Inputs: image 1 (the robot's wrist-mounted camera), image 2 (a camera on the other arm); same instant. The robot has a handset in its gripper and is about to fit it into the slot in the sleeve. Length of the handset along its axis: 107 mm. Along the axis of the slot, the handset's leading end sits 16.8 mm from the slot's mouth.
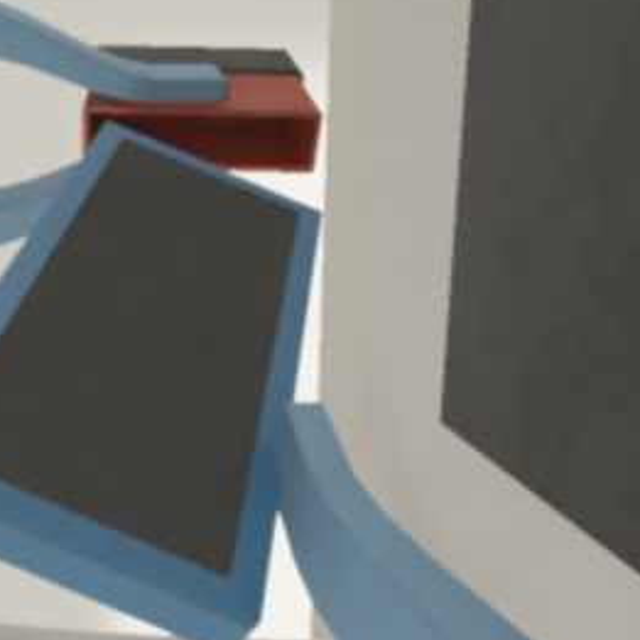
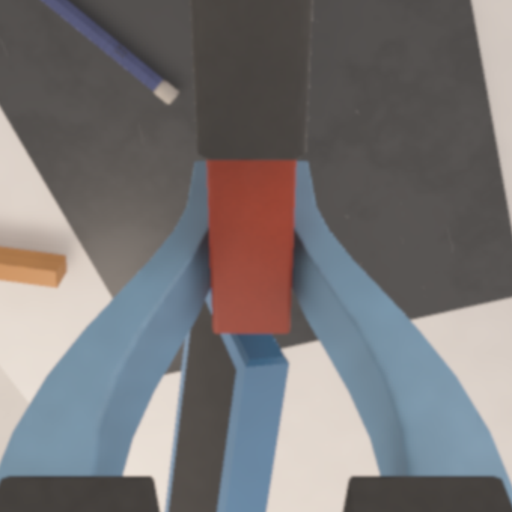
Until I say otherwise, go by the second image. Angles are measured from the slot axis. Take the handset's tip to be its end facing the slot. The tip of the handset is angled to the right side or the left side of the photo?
It is angled to the right side.
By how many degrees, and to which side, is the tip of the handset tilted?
8° to the right
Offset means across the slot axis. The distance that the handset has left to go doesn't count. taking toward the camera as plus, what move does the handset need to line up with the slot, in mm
+1 mm
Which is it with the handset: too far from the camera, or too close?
Too far from the camera, 1 mm.
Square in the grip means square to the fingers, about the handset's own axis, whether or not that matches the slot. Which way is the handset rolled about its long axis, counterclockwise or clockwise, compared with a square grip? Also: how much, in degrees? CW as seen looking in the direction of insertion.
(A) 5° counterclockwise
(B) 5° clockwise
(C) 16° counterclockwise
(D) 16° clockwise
D
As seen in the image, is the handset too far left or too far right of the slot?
Too far left
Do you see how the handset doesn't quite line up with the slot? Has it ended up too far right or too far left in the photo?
It's ended up too far left.
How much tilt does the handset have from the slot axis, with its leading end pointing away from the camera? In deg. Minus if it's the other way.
13
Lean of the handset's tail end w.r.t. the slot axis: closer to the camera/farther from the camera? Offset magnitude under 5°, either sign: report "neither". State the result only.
Closer
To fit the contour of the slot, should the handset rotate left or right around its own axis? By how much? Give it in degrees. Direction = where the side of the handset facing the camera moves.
Left, 18°
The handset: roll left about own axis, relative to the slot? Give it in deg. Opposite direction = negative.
-18
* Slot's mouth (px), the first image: (199, 140)
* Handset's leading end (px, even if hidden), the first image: (207, 182)
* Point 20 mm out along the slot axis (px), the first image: (204, 167)
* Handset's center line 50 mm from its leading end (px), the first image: (157, 309)
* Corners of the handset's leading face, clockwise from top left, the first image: (111, 124), (317, 211), (300, 239), (101, 155)
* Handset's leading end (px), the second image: (234, 298)
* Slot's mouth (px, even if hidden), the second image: (251, 246)
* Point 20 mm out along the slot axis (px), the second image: (251, 311)
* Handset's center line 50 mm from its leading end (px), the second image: (211, 469)
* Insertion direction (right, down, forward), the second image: [0.00, -0.93, -0.37]
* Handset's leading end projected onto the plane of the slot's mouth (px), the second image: (233, 243)
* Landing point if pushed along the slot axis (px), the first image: (203, 158)
